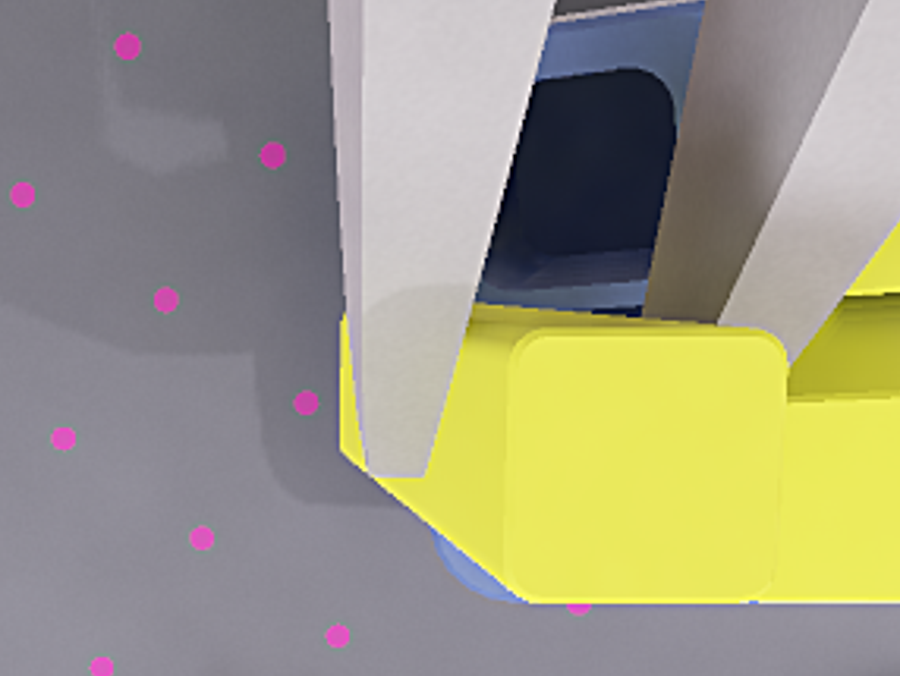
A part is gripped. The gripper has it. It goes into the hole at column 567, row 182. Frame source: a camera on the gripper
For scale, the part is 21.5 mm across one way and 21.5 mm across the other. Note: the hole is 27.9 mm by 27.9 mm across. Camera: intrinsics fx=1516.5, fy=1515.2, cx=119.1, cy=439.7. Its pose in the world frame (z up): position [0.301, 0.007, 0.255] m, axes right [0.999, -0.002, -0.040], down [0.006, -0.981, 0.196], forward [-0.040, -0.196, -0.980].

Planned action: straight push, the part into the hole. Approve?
No. Tilt the part's tail end 24° left and 8° toward the bottom of the picture, pivoting on its leading end. Twist it 7° counterclockwise, as seen from its tail end. Move the part 16.2 mm right and 26.6 mm toward the top of the picture. Then slide it straight in.
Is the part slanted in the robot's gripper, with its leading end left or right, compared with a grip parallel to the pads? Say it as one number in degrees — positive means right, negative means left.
0
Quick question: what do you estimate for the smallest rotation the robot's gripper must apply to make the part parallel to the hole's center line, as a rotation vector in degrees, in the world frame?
[8, -24, 2]
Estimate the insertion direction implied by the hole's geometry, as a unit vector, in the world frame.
[0.38, 0.05, -0.93]
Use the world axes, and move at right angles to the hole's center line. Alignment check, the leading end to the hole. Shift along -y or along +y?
+y
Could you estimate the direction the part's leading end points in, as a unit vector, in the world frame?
[-0.04, -0.09, -1.00]
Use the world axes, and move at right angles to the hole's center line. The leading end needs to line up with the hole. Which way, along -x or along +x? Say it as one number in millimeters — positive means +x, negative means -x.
+15.1
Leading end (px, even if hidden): (418, 382)
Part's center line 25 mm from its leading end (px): (459, 398)
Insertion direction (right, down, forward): [0.41, -0.23, 0.88]
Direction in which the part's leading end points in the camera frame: [0.00, -0.11, 0.99]
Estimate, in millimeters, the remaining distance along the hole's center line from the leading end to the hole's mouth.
Hard to tell from nearly end-on: about 0 to 17 mm. A side view would settle it.
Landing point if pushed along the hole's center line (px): (436, 368)
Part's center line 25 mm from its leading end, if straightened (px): (369, 423)
